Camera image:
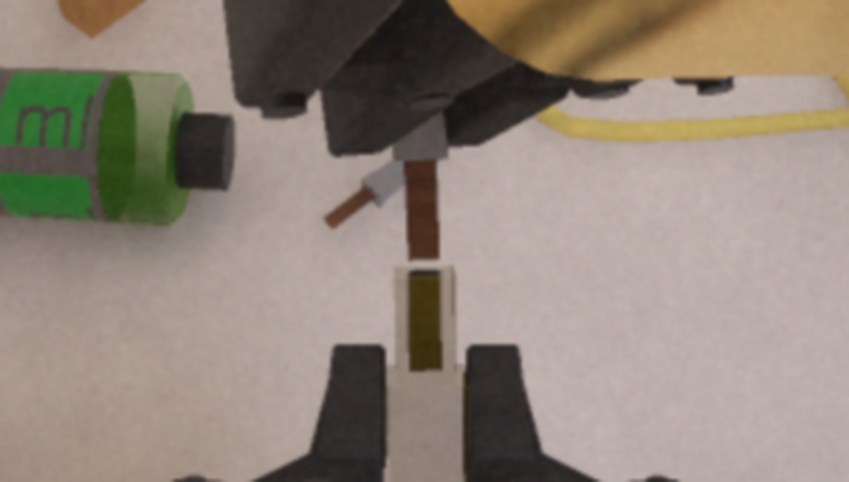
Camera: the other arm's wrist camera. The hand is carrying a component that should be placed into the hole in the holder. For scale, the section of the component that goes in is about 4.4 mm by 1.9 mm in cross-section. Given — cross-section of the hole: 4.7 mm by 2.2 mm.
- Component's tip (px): (423,258)
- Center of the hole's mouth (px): (424,271)
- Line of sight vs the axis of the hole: 74°
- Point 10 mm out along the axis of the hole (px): (423,200)
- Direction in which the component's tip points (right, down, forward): [0.03, 0.95, 0.30]
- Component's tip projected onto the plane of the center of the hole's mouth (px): (423,274)
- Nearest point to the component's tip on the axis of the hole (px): (423,255)

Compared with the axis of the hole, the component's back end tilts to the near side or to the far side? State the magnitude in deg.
2° to the near side

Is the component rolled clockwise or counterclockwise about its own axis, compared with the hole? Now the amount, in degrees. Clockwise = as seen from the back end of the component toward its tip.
Hard to tell from this view: probably between 33° clockwise and 7° counterclockwise. A closer look or another angle would help.
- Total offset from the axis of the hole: 1.5 mm
